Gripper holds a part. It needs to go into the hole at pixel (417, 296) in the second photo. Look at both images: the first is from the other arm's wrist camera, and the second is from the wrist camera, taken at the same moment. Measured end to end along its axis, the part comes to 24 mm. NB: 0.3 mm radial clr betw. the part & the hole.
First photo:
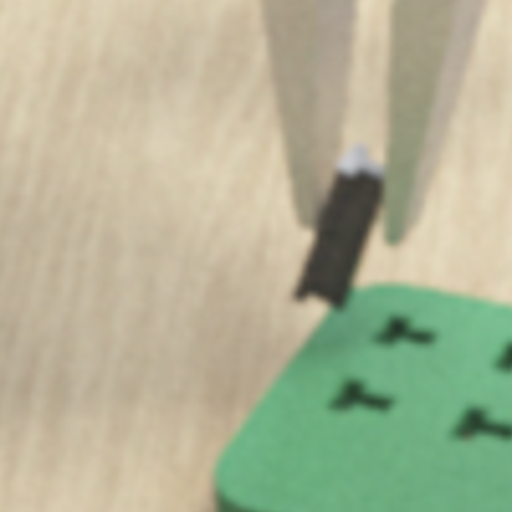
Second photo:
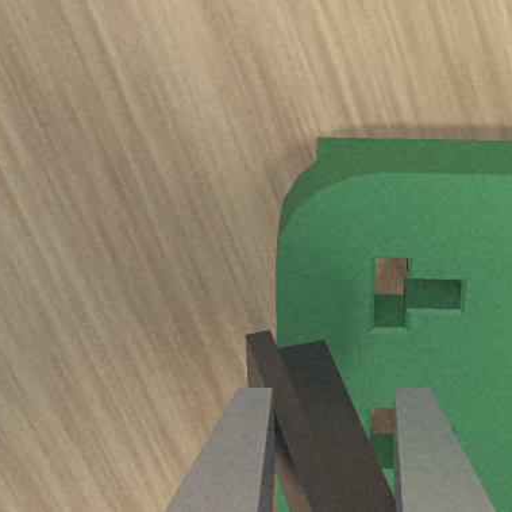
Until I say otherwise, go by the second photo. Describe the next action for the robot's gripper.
Swing the part's tail end 17° to the left, pivoting on its tip. Move the part 12 mm to the right and 3 mm nearer to the camera. Then guide it straight in.
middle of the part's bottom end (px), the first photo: [322, 297]
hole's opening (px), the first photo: [407, 333]
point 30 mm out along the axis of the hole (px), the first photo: [413, 149]
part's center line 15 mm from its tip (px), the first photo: [351, 216]
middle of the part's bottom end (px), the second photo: [285, 358]
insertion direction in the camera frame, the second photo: [0.00, -0.52, 0.85]
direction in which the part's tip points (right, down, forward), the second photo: [-0.29, -0.52, 0.81]
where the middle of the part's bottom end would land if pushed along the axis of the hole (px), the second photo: [288, 322]
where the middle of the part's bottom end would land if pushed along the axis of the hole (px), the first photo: [321, 327]
